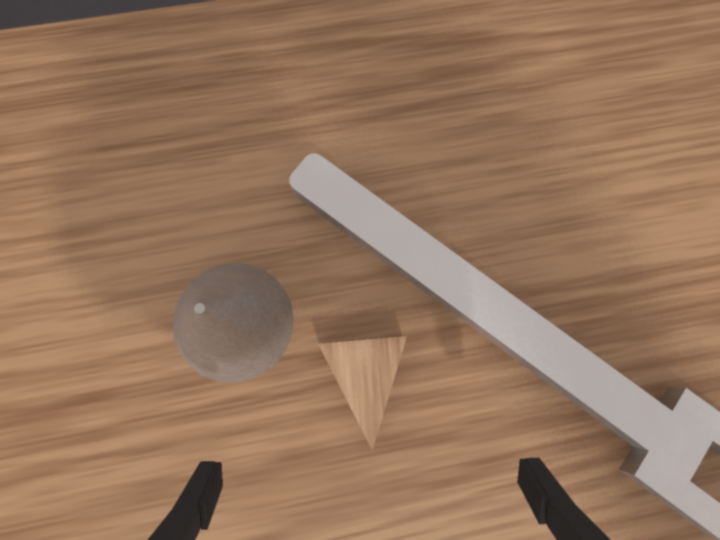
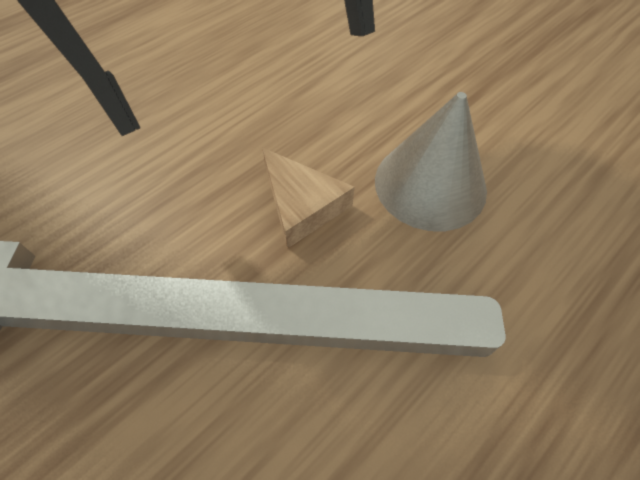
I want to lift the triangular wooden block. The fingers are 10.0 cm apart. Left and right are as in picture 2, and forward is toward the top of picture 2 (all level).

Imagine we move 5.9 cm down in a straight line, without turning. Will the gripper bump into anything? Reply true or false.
true
